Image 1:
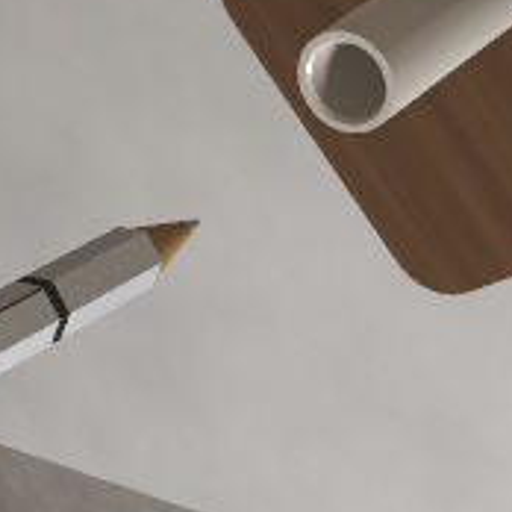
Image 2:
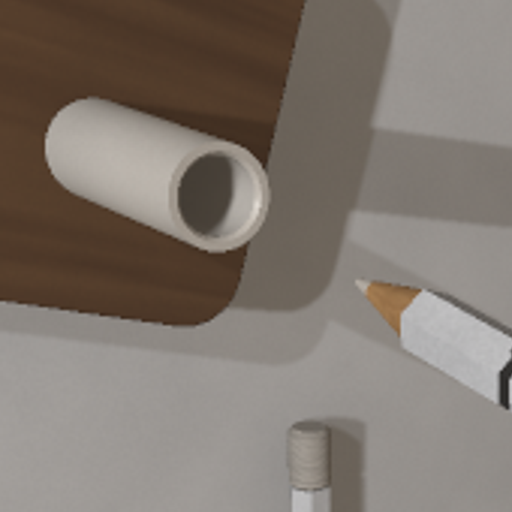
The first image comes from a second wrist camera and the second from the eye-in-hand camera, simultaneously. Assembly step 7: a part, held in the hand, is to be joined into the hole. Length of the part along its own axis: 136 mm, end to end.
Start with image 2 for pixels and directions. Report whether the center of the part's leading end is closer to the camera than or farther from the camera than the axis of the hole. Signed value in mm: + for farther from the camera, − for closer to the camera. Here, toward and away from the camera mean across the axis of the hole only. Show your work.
Image 2: leading end at (357, 281), hole at (220, 197)
Image 1: leading end at (197, 222), hole at (344, 83)
Let g be the gap along the axis, d the offset away from image 2's camera, and s the offset downward in image 2
s ≈ 3.7 mm
In image 2 it looks 18.1 mm out along the axis: 0.54 g + 0.84 d - 0.01 s = 18.1
In image 1 it looks 23.7 mm out along the axis: 0.68 g - 0.14 d - 0.72 s = 23.7
Solving: g = 38.2 mm, d = -2.9 mm
Final answer: -2.9

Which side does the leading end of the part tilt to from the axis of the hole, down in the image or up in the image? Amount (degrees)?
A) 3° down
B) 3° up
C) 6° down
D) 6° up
D

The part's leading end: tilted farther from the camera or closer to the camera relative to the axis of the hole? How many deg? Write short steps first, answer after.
Leading end at (357, 281)
20 mm back along its center line: (468, 345)
If it were straight, that would be at (461, 323)
The difference has a component of 15.2 px farther from the camera
At about 6.25 px/mm, that's 15.2 / 6.25 = 2.4 mm
Its tail end leans asin(2.4 / 20) = 7° that way, so its leading end points closer to the camera
Final answer: closer, 7°

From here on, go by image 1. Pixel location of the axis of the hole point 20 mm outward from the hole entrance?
(256, 147)

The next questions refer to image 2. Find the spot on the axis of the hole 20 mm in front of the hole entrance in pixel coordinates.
(301, 228)

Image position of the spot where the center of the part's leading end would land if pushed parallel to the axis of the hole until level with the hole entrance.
(194, 214)

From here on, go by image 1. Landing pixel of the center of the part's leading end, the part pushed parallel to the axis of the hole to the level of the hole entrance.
(374, 92)

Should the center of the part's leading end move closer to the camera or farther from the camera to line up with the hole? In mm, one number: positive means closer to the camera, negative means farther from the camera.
-3.1
